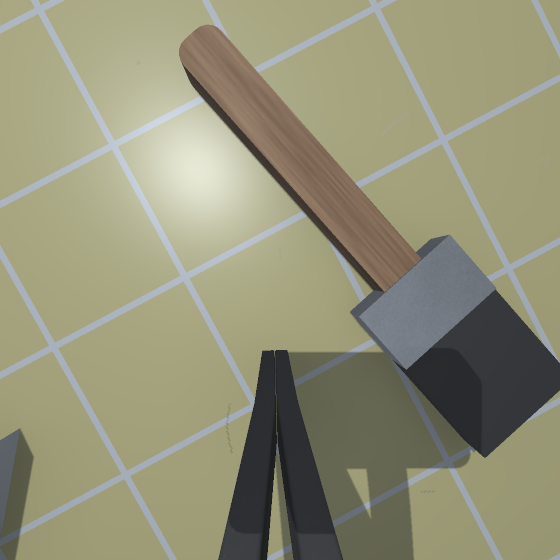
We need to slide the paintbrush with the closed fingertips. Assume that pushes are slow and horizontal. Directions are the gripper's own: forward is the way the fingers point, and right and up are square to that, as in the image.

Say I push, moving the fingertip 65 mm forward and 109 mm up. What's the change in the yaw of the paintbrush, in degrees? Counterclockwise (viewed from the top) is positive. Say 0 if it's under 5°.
-17

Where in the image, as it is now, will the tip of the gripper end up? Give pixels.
(267, 30)

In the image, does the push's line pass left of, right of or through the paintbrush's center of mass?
Left of it
